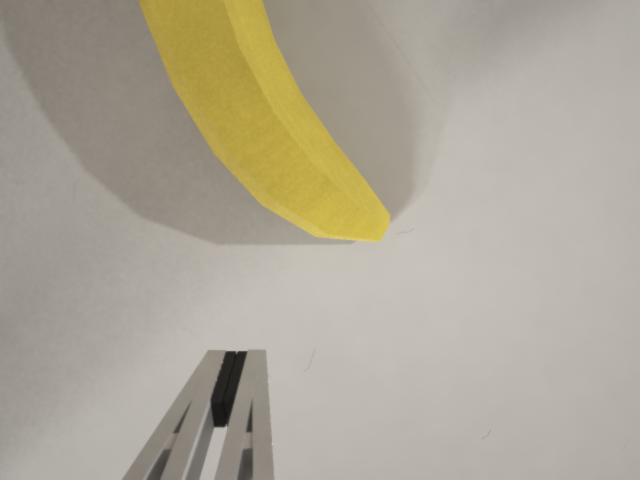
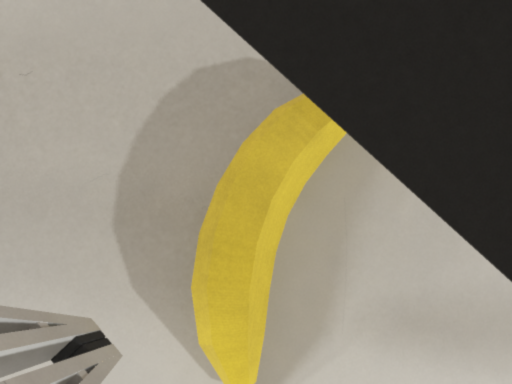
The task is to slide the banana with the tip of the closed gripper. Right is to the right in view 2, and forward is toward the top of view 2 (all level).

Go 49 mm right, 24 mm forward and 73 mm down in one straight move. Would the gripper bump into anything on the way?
Yes
